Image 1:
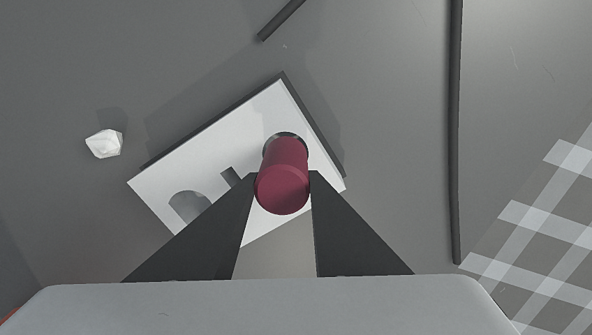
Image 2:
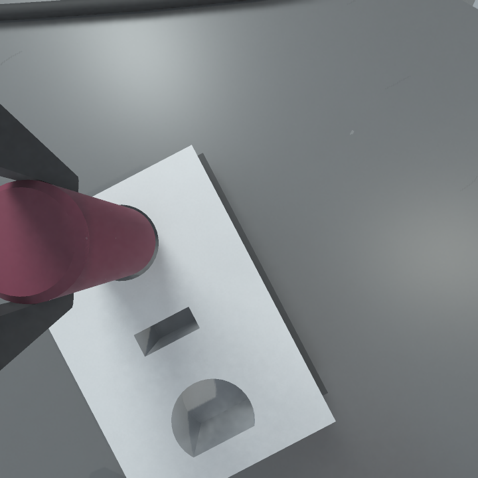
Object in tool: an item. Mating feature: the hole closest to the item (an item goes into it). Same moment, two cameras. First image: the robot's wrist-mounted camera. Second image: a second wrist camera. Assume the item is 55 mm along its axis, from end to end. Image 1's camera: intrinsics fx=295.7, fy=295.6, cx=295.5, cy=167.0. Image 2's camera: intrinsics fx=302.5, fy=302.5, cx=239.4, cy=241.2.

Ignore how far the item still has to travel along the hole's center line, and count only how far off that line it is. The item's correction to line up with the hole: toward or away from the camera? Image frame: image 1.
Toward
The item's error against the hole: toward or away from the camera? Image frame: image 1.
Away
